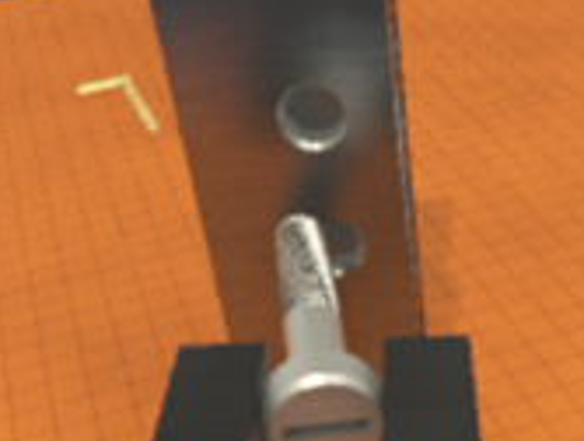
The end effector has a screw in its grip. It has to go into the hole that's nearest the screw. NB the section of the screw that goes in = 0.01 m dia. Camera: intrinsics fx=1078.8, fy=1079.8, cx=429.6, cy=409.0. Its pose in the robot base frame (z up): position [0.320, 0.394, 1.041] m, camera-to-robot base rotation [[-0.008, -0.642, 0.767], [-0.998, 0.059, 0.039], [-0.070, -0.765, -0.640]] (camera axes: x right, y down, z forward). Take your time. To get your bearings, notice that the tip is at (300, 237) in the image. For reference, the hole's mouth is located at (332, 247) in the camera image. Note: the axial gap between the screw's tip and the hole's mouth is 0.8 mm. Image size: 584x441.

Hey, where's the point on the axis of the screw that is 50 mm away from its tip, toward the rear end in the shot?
(319, 378)
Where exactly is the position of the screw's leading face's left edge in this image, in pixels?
(275, 236)
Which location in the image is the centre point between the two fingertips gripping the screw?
(328, 362)
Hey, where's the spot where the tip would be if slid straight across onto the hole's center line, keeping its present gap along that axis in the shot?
(332, 250)
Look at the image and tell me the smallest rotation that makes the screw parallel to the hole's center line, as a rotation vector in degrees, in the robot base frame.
[0, -3, -7]
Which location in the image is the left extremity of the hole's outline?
(304, 244)
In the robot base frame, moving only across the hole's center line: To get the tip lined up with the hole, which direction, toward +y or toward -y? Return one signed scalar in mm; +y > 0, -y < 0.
-6.0
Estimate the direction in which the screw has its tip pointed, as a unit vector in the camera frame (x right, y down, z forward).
[-0.16, -0.58, 0.80]
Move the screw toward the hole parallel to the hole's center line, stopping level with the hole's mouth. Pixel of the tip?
(300, 235)
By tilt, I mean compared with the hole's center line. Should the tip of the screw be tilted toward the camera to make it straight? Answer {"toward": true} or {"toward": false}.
{"toward": true}
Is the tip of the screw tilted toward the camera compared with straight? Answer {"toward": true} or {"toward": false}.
{"toward": false}
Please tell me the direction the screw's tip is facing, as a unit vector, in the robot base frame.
[0.99, 0.15, -0.06]
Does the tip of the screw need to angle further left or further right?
Further right
